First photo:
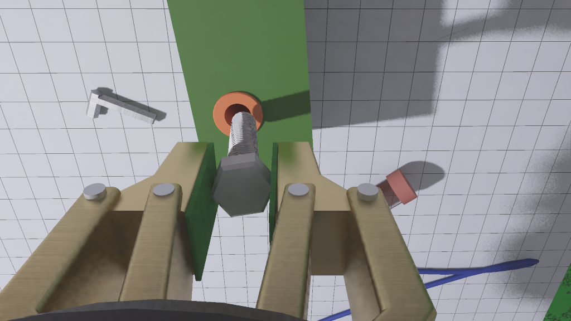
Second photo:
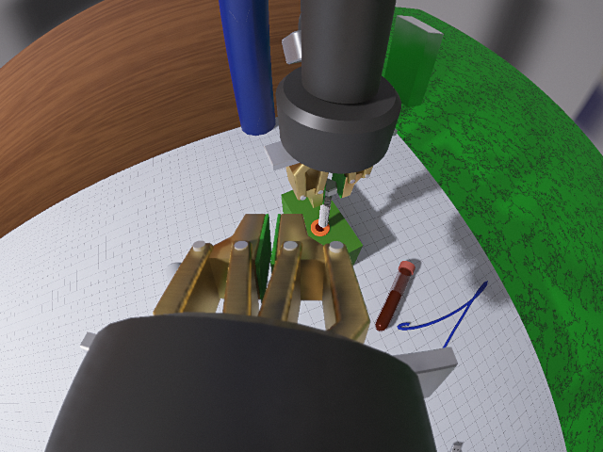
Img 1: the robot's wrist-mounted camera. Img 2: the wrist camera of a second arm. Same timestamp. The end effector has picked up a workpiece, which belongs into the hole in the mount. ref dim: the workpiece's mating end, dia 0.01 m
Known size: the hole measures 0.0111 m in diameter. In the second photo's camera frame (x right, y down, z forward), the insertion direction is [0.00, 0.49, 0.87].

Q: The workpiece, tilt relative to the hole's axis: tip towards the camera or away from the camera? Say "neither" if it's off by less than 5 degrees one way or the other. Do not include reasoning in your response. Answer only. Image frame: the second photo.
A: Towards
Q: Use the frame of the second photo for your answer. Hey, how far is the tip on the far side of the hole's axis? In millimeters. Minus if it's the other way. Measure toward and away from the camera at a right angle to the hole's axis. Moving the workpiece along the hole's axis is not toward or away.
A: 1.1
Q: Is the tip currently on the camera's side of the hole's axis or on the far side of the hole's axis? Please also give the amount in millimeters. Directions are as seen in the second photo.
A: Far side, 1.1 mm
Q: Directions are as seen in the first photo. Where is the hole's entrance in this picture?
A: [237, 116]
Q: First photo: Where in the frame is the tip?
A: [243, 123]
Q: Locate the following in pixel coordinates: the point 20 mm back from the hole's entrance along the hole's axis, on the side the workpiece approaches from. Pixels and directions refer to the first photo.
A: [233, 138]
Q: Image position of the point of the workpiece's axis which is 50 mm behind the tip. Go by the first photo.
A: [242, 178]
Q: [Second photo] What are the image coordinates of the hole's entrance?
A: [320, 227]
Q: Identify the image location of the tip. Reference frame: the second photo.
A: [323, 223]
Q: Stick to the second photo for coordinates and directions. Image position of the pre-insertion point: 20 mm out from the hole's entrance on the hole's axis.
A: [321, 217]
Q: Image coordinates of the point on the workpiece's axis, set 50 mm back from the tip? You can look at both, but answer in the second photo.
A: [327, 190]
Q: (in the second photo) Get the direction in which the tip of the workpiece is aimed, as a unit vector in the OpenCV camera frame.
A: [-0.02, 0.60, 0.80]
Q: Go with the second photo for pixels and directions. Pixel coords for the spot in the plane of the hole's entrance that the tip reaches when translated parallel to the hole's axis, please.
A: [322, 226]
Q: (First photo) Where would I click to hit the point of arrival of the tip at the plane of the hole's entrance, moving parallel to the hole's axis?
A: [244, 117]
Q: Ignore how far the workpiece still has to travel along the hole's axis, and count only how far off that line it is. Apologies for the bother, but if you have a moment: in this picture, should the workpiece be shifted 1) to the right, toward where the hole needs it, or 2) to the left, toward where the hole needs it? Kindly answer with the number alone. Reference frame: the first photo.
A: 2
